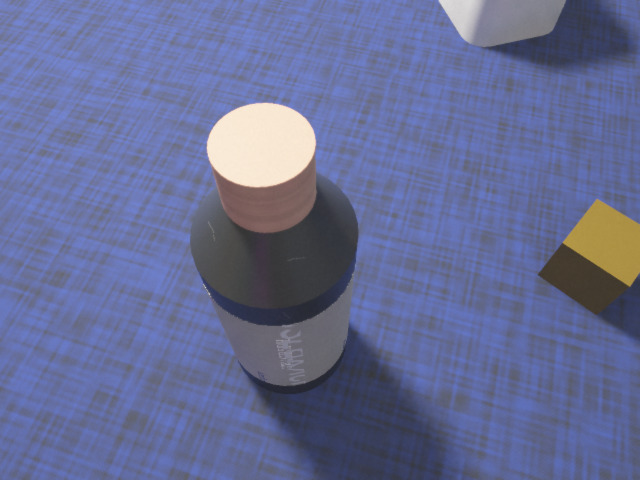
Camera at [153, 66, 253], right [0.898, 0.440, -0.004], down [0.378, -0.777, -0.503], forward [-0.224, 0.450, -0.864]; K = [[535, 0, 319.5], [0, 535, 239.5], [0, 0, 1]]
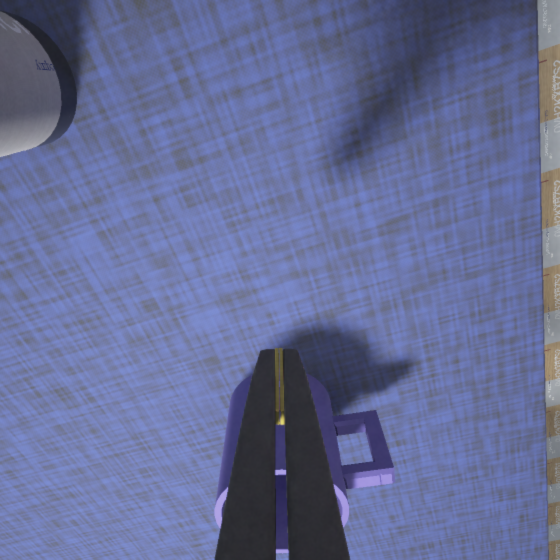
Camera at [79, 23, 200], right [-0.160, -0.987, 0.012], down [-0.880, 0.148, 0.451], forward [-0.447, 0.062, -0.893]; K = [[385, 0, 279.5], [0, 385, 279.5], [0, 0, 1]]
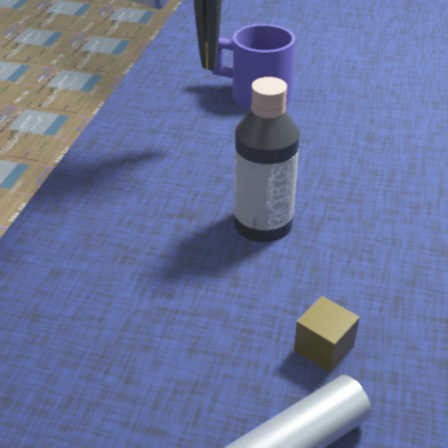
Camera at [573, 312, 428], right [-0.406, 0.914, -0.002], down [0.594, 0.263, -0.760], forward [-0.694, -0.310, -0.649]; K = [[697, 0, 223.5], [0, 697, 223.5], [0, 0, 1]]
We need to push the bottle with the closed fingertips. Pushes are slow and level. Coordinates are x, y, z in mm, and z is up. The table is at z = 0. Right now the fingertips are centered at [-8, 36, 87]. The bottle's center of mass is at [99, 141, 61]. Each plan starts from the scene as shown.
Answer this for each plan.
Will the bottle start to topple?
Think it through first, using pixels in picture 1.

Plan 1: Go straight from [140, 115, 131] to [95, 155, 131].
Center of mass: [282, 284]
Path: [363, 315] to [279, 140]
The push is 131 mm up, and the edge of the base is 28 mm past the center of mass.
Tipping takes table friction over about 0.2, and most tables have more.
Answer: Yes

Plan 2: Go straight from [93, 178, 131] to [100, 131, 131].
Center of mass: [282, 284]
Path: [306, 87] to [252, 205]
The push is 131 mm up, and the edge of the base is 28 mm past the center of mass.
Tipping takes table friction over about 0.2, and most tables have more.
Answer: Yes
